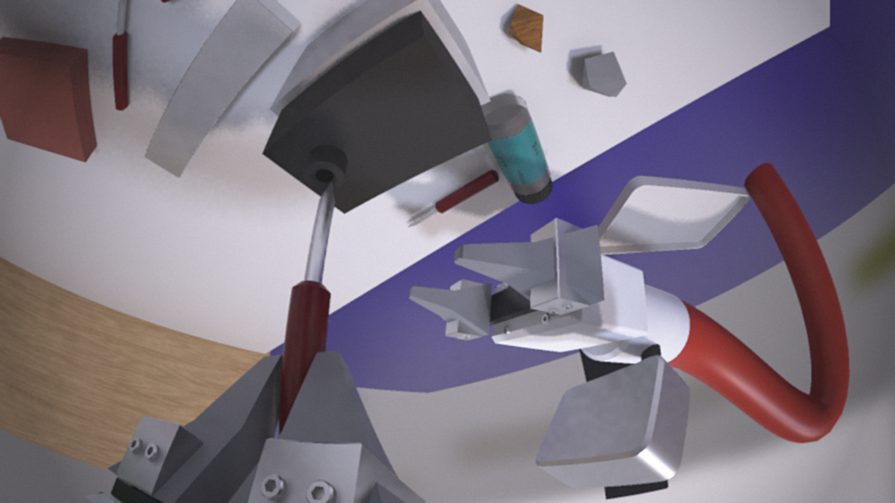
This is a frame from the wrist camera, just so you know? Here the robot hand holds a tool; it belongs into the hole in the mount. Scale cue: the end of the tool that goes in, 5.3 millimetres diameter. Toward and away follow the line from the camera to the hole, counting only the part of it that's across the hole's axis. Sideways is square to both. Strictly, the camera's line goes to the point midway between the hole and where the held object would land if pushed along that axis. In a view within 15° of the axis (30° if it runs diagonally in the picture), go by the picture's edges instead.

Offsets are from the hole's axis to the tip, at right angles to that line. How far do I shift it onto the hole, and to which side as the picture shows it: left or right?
2.7 mm to the left
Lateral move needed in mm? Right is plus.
-2.7 mm
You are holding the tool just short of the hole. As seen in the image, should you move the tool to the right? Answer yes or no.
No
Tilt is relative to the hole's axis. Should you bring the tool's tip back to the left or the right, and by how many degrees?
The left, 2°
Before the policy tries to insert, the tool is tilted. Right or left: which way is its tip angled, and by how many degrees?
Right, 2 degrees
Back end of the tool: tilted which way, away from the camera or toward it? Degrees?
Away from the camera, 7°
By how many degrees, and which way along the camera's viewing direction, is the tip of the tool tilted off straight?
7° toward the camera
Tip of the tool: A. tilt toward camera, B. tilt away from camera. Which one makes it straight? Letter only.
B
